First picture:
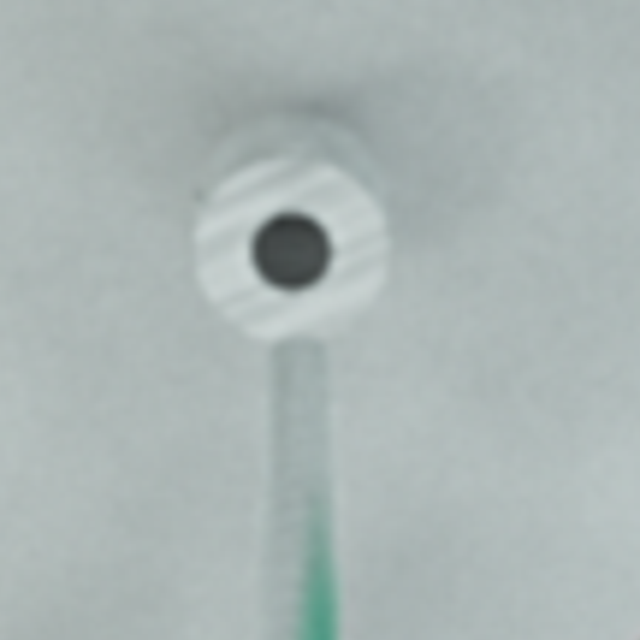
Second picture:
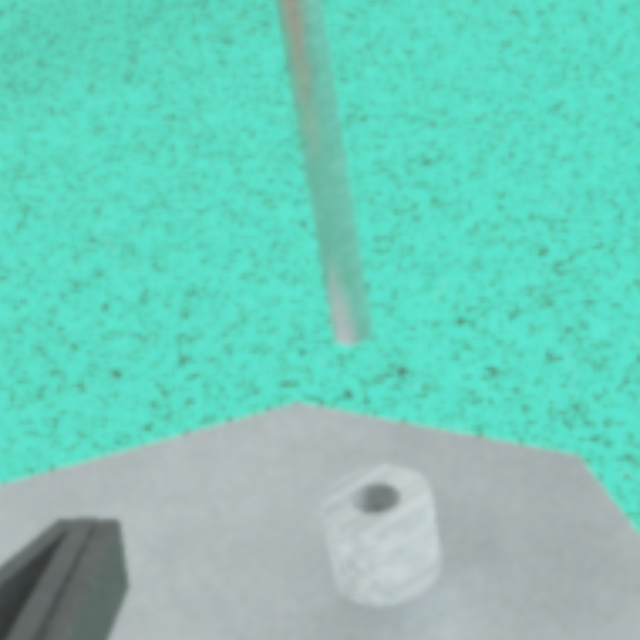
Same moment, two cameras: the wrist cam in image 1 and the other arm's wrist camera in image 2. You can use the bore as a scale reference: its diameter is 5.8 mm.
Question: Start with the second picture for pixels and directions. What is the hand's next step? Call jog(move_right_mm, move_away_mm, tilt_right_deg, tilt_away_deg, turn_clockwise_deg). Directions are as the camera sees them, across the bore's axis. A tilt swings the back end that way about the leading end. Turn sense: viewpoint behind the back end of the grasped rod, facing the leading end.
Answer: jog(-0.5, -0.1, 0, 0, 0)
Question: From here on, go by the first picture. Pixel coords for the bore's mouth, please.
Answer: (291,252)
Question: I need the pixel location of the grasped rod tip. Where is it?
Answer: (299,368)
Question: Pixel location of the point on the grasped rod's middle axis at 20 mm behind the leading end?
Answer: (299,499)
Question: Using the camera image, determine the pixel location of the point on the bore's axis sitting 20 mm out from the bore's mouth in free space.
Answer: (291,355)
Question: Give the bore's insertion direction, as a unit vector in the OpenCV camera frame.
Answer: [-0.03, -0.48, 0.88]
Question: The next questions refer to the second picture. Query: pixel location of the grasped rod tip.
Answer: (352,334)
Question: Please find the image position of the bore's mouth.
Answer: (376,498)
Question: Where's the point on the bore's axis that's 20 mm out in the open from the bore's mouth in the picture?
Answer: (351,352)
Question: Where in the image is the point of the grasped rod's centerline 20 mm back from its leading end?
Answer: (324,161)
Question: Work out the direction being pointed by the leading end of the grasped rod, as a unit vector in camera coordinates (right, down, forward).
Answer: [0.06, 0.77, 0.64]
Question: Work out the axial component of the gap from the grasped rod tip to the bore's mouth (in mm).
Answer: 22
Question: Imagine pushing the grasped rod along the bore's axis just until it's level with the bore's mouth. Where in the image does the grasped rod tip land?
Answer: (379,497)
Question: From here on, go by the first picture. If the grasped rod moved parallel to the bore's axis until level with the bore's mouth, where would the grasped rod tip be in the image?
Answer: (298,252)
